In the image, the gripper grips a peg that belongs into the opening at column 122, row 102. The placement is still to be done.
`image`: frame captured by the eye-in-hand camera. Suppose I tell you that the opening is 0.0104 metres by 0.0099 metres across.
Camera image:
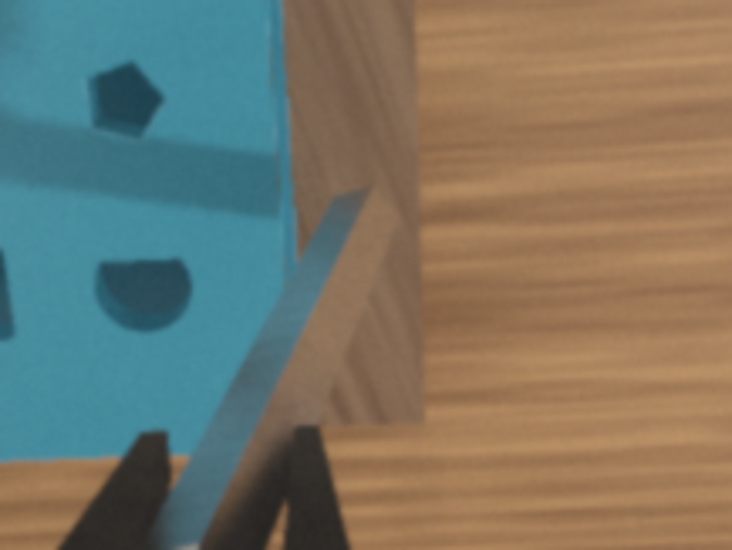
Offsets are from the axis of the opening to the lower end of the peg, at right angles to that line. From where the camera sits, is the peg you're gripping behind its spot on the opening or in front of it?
Behind

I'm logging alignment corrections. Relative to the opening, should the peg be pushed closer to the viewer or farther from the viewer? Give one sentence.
It should be pushed closer to the viewer.

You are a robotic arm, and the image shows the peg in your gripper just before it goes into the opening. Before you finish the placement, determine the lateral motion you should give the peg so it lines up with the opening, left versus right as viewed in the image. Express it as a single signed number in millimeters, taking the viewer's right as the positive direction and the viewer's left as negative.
-33.9 mm

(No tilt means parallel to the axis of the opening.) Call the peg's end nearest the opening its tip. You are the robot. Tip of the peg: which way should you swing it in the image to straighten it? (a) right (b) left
b

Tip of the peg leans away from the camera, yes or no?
No

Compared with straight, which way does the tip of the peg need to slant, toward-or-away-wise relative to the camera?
Away from the camera

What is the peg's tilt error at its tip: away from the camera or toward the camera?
The tip is off by 3.6° toward the camera.
